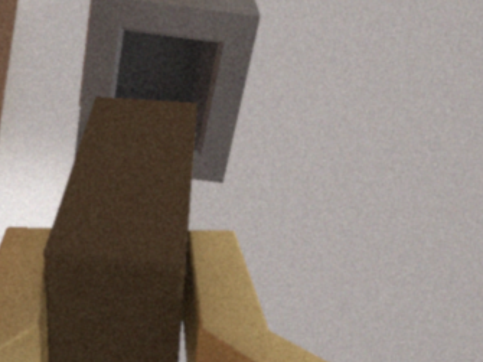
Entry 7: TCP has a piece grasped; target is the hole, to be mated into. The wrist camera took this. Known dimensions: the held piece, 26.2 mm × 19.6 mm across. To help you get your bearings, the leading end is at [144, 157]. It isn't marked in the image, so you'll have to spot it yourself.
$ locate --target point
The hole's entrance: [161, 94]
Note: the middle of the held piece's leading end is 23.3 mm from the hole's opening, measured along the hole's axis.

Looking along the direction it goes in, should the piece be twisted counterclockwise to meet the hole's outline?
No.
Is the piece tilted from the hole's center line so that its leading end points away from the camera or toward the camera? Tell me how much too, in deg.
away, 0.8 deg
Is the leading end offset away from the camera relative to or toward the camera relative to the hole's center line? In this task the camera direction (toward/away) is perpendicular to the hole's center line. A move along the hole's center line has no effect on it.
away
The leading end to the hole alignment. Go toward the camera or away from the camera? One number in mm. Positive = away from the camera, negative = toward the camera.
-2.5
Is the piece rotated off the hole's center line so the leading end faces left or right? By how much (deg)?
right, 4.6 deg
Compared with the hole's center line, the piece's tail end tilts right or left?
left
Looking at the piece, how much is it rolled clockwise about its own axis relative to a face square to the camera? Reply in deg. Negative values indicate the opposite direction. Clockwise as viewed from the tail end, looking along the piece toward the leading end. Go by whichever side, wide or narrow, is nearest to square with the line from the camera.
-7.4
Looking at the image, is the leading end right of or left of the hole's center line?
left
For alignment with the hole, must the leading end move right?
yes
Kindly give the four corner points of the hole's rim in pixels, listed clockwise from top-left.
[123, 31], [218, 44], [197, 152], [108, 140]
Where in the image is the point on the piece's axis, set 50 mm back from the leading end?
[112, 329]
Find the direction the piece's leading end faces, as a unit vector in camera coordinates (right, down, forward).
[0.13, -0.46, 0.88]
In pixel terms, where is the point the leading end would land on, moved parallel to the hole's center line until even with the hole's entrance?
[145, 104]
